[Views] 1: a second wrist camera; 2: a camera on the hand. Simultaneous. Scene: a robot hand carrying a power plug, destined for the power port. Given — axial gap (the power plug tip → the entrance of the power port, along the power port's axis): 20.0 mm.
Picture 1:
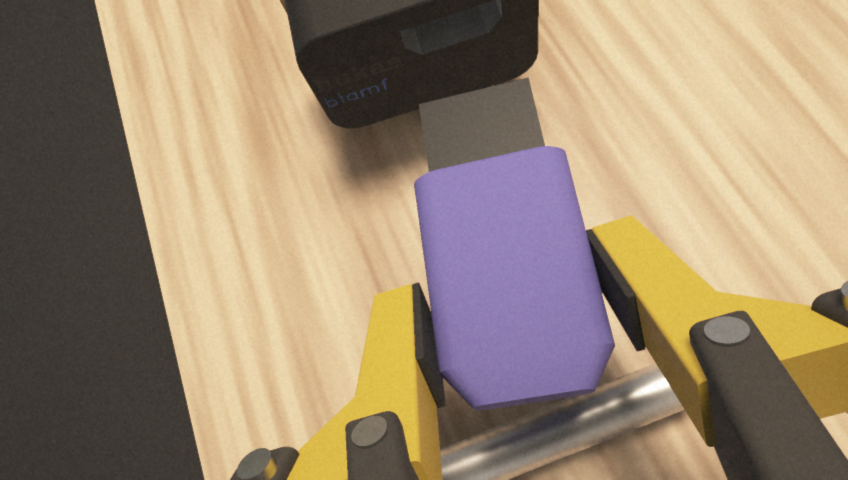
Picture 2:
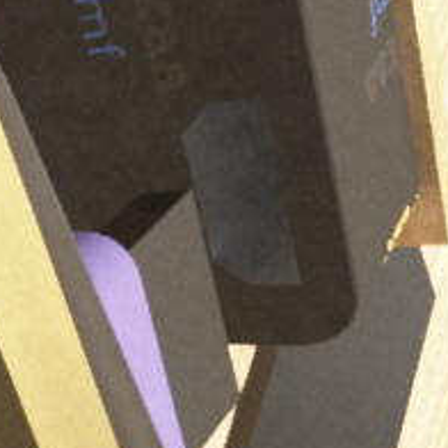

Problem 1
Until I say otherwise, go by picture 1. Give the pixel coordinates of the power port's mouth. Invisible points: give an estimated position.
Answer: [452, 29]
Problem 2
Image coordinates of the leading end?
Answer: [475, 102]
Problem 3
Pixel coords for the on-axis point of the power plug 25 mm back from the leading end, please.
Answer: [497, 216]
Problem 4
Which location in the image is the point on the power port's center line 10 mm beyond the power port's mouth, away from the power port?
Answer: [465, 66]
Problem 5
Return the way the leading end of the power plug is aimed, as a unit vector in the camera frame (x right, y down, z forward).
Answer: [-0.13, -0.92, 0.38]
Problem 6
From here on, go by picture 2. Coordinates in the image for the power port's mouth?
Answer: [238, 196]
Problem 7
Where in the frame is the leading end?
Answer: [174, 297]
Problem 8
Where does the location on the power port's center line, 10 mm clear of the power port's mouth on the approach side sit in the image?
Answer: [204, 247]
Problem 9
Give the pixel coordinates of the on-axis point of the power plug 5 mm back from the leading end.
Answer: [152, 321]
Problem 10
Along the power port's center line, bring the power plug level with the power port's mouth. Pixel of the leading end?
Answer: [246, 191]
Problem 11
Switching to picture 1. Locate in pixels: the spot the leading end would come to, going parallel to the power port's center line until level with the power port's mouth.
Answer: [449, 27]
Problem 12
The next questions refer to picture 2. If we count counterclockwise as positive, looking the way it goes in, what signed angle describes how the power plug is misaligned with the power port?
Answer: 2.5°
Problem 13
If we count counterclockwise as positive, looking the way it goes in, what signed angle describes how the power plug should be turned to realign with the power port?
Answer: -2.5°
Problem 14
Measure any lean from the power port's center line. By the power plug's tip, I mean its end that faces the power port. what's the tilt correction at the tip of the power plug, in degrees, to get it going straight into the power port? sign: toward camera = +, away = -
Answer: +4.9°
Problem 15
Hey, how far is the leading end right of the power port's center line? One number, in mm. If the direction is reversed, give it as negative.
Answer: 0
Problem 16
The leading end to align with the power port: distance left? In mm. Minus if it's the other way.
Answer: 0
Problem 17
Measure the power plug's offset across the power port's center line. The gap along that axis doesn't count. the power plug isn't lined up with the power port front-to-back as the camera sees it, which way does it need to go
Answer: back, away from the camera
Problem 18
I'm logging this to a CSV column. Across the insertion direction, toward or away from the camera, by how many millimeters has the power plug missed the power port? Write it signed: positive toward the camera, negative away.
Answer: 1
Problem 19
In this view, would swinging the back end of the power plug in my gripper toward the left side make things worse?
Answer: Yes
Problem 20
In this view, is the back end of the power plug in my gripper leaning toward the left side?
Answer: Yes
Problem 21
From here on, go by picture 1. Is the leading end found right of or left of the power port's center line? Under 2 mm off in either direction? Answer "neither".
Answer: neither
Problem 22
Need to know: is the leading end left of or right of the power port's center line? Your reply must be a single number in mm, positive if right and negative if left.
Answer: 0
